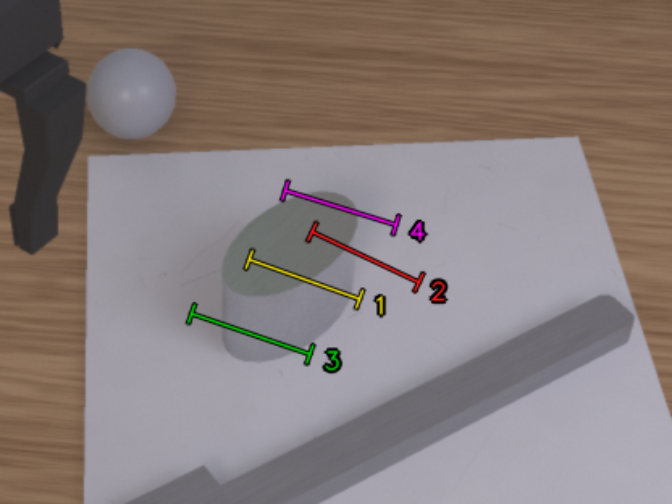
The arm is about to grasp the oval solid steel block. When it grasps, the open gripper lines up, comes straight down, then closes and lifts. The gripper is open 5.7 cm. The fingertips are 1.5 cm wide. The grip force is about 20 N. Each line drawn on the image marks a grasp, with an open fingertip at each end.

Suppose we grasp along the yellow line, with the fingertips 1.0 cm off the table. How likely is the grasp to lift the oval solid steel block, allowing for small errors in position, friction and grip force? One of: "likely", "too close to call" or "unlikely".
likely
